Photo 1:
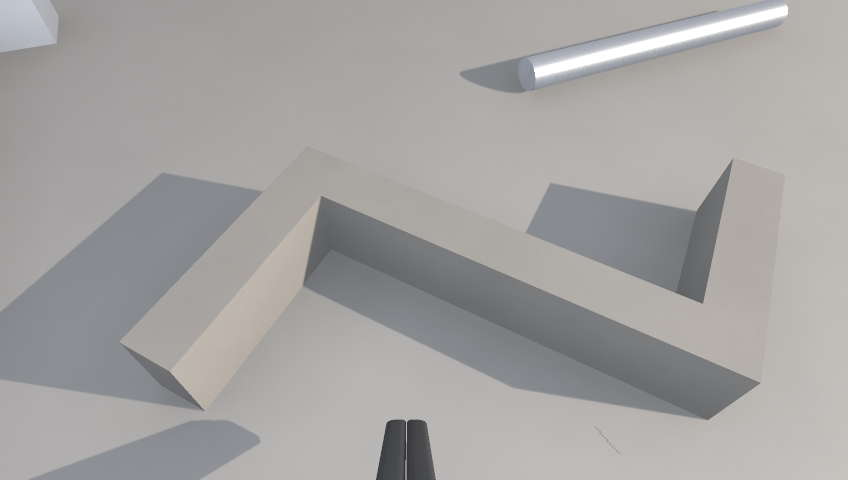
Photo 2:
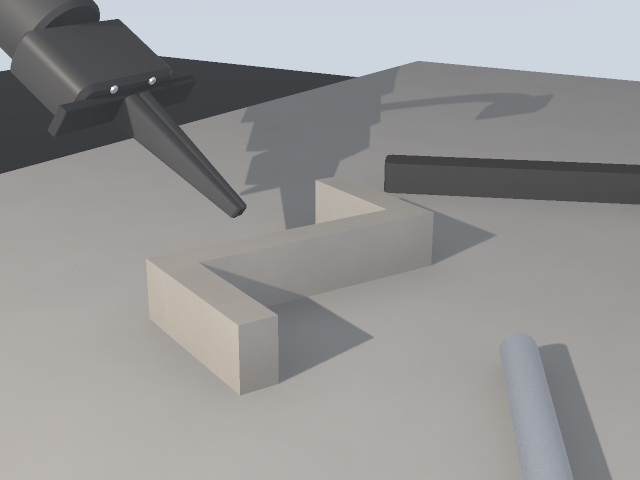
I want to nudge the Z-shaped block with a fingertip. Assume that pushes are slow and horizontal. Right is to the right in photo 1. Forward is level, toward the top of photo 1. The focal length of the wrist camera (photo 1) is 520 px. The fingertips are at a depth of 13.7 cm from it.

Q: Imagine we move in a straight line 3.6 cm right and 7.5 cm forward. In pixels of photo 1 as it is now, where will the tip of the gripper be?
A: (513, 214)

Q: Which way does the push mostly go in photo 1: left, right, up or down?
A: up

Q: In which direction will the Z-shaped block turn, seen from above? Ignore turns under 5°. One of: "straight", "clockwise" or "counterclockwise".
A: straight

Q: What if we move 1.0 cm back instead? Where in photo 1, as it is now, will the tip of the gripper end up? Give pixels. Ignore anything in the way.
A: (405, 468)

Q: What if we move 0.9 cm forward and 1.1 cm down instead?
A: (407, 410)
